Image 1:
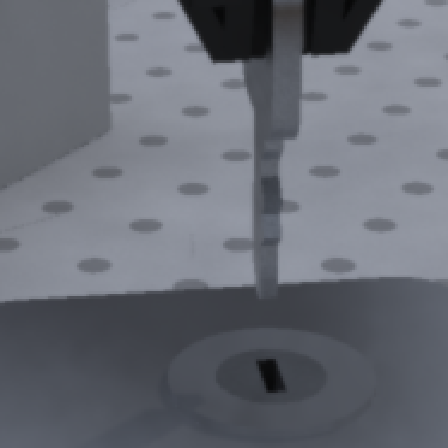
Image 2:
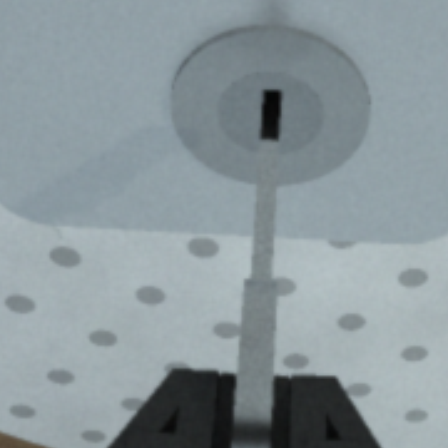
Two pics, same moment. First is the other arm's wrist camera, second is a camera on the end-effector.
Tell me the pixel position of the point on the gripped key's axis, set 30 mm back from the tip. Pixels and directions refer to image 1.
[269, 78]
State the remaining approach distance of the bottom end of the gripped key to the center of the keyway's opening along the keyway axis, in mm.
10.2 mm
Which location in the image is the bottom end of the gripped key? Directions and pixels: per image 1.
[266, 292]
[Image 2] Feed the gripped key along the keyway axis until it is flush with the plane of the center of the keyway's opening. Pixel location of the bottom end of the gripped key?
[271, 94]
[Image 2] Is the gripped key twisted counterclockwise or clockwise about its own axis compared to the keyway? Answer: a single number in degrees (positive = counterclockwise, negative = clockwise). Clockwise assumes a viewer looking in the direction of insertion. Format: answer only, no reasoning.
0
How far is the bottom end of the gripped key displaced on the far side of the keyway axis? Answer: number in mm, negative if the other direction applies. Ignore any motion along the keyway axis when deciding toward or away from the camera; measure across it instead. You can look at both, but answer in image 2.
-3.6
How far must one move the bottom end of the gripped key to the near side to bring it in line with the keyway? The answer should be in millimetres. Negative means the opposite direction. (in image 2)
-3.6
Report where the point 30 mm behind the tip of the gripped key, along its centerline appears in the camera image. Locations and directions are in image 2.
[256, 356]
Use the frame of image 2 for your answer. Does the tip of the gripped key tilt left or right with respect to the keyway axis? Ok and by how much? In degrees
Right, 1 degree
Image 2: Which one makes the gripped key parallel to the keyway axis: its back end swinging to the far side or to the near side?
Near side
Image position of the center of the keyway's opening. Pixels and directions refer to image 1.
[271, 375]
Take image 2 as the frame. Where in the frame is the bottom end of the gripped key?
[269, 146]
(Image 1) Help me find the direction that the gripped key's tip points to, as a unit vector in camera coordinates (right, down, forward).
[0.05, 0.86, 0.51]
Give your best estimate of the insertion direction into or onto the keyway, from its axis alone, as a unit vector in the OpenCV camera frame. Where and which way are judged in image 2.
[-0.04, -0.77, 0.64]
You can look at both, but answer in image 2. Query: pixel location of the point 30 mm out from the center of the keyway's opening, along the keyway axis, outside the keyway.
[264, 287]
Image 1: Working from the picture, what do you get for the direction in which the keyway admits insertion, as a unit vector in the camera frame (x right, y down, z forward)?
[0.04, 0.90, 0.43]
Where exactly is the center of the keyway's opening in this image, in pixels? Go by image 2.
[271, 115]
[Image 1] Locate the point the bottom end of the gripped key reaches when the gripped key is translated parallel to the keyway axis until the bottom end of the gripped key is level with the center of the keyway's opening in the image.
[265, 362]
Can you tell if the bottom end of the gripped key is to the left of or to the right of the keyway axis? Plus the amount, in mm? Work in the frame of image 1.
Left, 0.8 mm
